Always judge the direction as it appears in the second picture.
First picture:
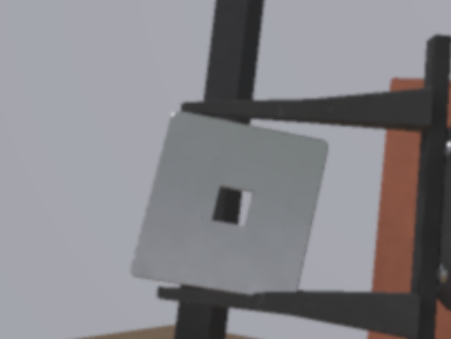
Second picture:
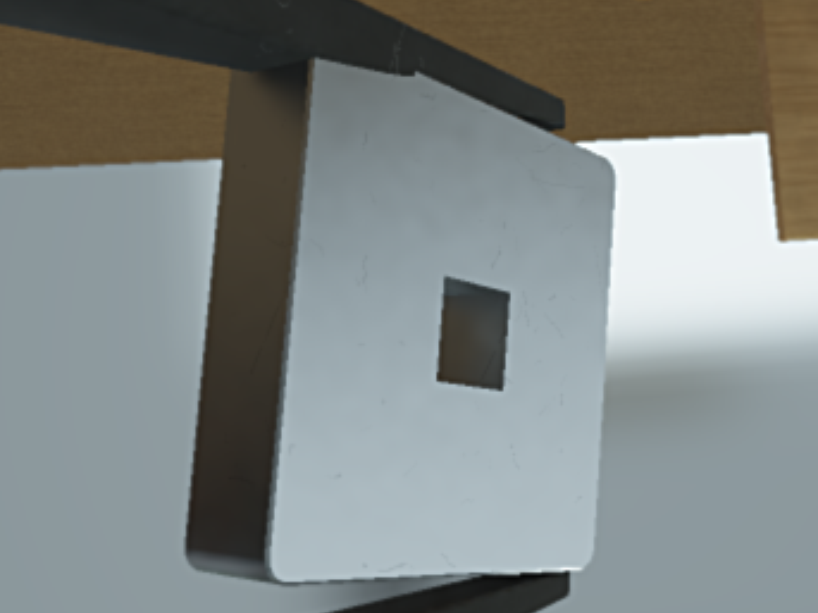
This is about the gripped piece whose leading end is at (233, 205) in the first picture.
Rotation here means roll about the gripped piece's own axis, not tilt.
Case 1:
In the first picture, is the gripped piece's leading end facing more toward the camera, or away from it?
toward

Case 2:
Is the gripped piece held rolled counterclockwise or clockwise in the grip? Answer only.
clockwise
